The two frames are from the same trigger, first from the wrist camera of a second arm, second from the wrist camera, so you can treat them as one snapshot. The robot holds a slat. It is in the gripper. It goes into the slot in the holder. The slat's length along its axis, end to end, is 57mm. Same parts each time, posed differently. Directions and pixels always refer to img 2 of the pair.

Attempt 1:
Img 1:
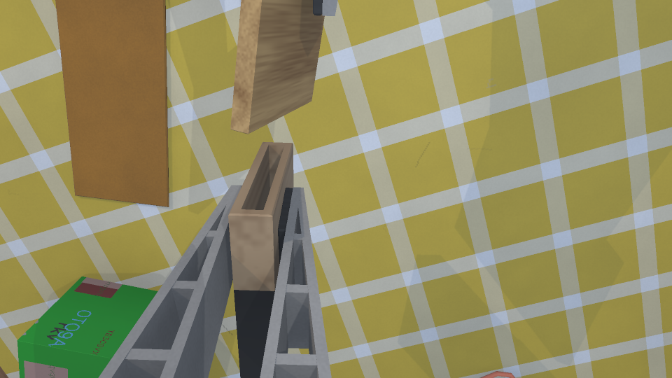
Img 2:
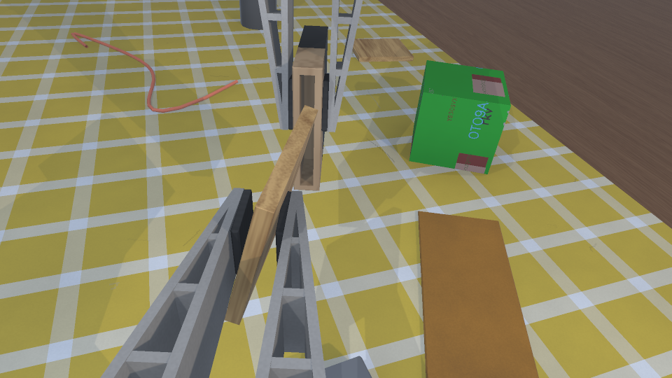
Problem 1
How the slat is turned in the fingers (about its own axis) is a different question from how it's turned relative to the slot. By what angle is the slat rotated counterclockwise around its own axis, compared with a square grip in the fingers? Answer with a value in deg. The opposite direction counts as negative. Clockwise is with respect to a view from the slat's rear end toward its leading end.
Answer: -15.4
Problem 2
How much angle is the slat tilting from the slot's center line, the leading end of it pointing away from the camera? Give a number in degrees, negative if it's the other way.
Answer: -3.1
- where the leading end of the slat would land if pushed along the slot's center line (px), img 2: (298, 139)
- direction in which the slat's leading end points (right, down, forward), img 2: [0.16, -0.58, 0.80]

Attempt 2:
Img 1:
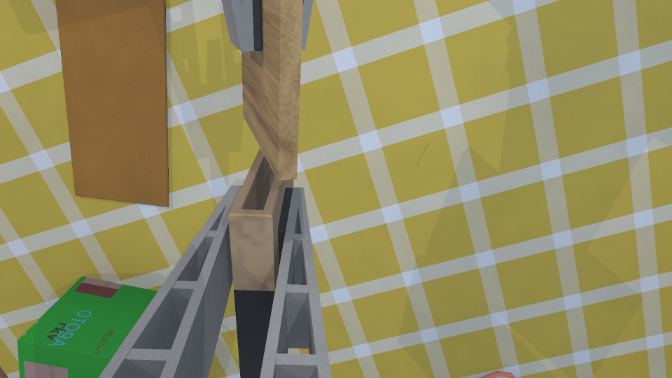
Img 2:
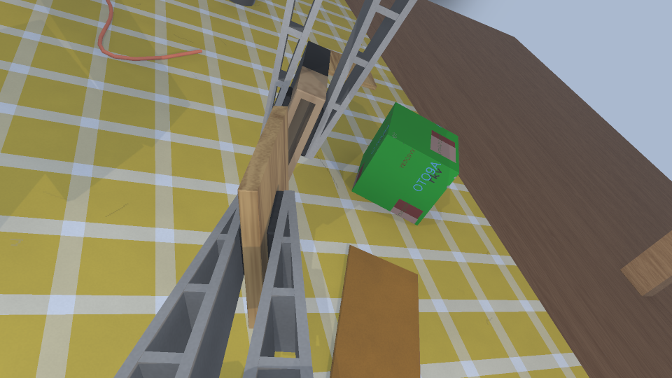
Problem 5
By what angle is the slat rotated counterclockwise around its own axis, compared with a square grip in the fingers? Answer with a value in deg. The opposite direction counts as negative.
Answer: 0.0
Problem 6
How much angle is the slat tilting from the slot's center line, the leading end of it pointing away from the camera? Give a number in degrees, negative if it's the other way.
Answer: 3.0
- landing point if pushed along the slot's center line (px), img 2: (284, 154)
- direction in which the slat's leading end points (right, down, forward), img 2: [0.04, -0.52, 0.85]

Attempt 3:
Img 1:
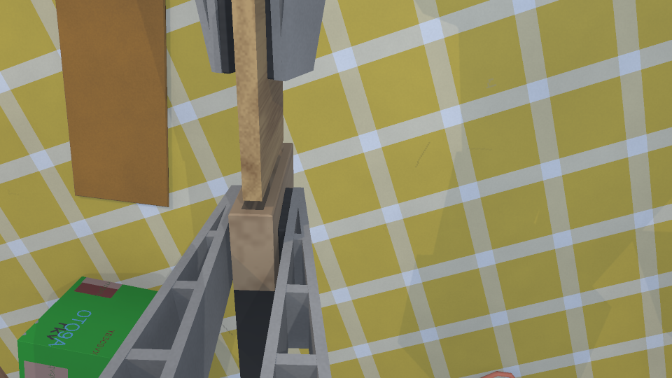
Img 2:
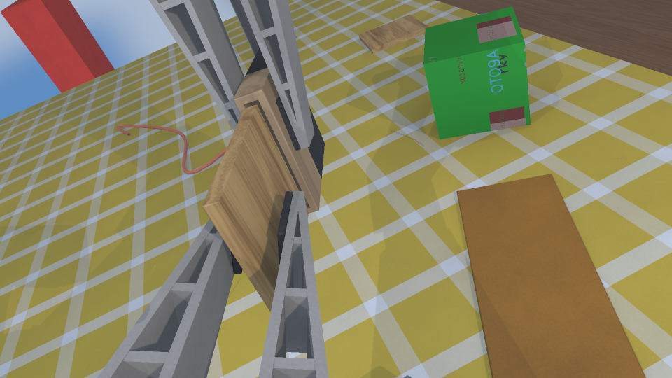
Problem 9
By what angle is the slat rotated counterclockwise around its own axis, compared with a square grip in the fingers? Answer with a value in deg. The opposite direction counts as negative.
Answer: 21.9
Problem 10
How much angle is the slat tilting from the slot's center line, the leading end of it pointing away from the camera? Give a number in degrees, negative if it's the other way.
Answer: -0.2
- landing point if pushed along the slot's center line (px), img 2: (279, 160)
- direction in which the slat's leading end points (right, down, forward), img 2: [0.02, -0.57, 0.82]

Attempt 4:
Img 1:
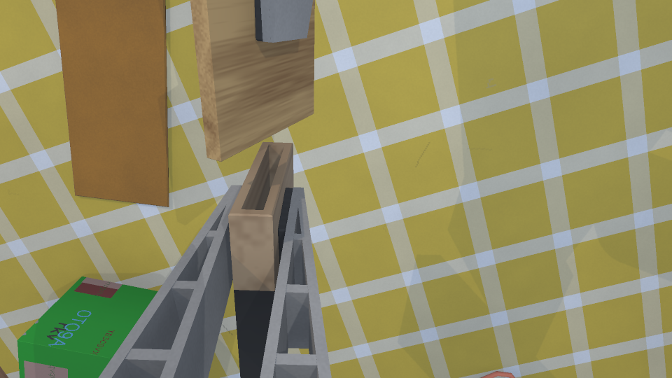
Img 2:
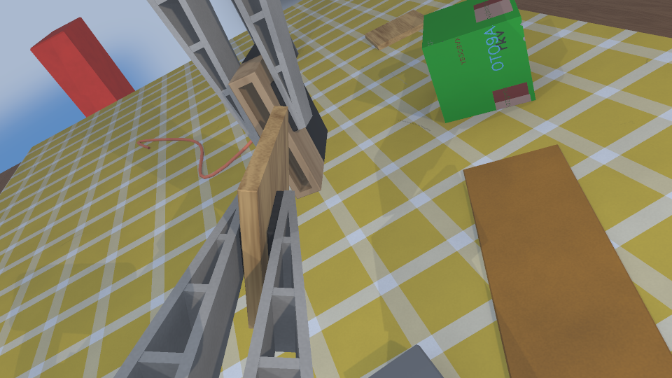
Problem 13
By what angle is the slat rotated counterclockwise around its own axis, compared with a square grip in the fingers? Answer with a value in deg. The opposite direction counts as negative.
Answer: 0.0
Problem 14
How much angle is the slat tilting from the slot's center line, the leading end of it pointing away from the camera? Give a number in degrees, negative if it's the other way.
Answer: 1.5
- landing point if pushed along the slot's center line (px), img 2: (285, 153)
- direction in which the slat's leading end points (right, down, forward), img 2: [0.04, -0.52, 0.85]
